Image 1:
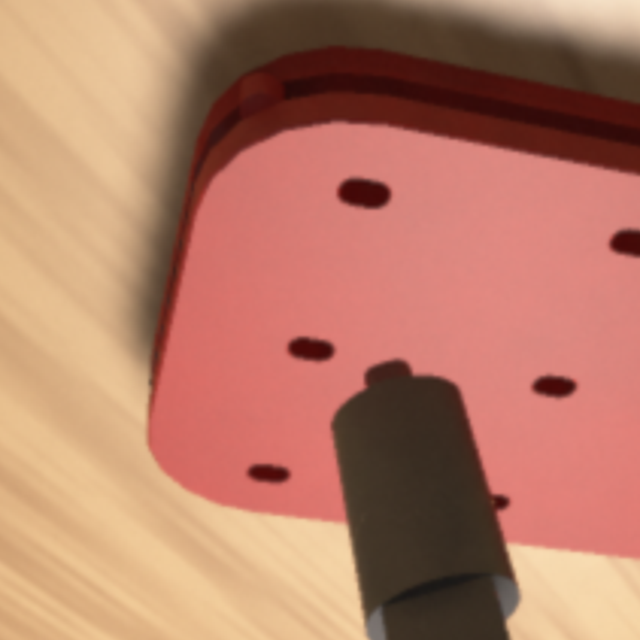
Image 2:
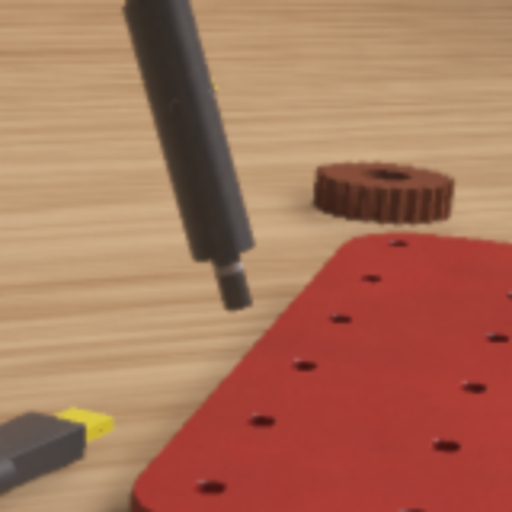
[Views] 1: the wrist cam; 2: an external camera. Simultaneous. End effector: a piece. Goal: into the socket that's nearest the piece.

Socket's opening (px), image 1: (364, 193)
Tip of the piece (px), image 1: (387, 374)
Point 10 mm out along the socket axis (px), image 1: (366, 258)
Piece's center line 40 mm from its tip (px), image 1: (441, 607)
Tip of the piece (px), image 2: (238, 307)
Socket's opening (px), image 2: (209, 487)
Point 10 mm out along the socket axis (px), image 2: (214, 417)
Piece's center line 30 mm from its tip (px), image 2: (177, 83)
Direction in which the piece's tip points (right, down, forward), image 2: [0.28, 0.90, 0.34]
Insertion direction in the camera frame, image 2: [-0.06, 0.90, 0.44]
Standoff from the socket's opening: 24.9 mm
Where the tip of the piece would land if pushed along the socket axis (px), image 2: (225, 483)
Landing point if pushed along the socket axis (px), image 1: (381, 207)
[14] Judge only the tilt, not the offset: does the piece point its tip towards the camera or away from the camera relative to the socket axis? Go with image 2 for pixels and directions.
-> Towards
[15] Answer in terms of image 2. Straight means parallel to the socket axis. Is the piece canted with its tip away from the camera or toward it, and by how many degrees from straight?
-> Tip toward the camera, 4°
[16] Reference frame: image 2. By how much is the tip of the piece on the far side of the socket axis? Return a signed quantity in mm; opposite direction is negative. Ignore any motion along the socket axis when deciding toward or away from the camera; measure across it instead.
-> 2.0
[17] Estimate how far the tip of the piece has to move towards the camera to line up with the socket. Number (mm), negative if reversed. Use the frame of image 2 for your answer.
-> 2.0
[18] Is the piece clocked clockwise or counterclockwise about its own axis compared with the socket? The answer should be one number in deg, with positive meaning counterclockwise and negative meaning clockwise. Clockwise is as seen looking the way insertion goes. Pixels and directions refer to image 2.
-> 29
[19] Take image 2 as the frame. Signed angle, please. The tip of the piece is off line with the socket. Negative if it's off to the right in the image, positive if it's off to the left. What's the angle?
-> -20°
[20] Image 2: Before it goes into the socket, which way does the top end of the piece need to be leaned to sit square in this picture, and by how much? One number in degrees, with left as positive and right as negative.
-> -20°
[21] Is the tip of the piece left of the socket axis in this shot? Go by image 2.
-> No
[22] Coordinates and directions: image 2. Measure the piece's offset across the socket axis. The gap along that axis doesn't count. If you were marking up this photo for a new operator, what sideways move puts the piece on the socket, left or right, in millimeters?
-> Left, 2.1 mm
